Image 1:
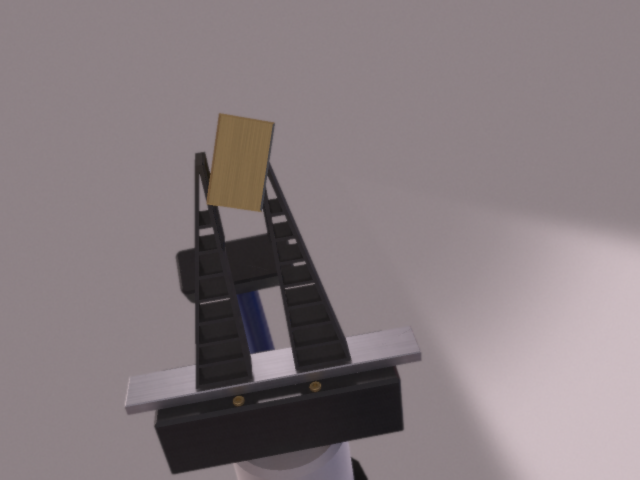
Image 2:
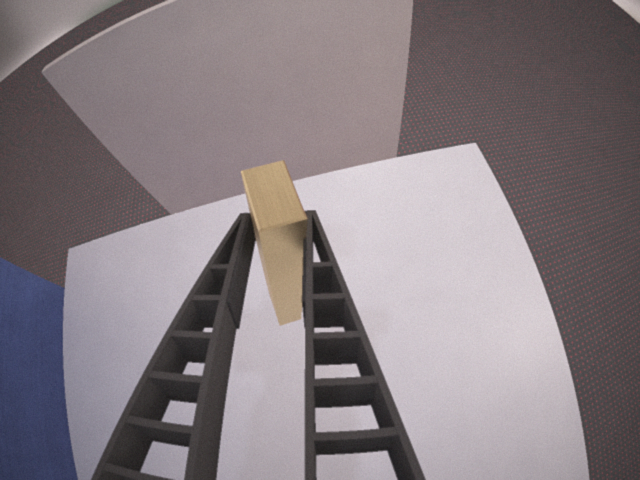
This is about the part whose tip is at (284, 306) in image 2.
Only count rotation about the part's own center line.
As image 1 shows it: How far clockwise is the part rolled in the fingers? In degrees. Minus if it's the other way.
19

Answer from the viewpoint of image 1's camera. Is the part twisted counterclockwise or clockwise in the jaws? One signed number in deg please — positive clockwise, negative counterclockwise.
19

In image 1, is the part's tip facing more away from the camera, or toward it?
Toward

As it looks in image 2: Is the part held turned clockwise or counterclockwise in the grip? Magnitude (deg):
Counterclockwise, 19°
